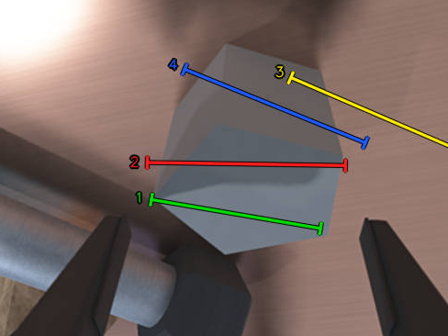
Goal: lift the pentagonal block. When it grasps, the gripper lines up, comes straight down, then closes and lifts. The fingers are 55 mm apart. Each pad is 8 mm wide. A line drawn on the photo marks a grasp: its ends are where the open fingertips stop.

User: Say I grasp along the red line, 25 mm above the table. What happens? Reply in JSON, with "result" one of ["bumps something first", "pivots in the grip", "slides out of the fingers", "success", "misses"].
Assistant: {"result": "success"}
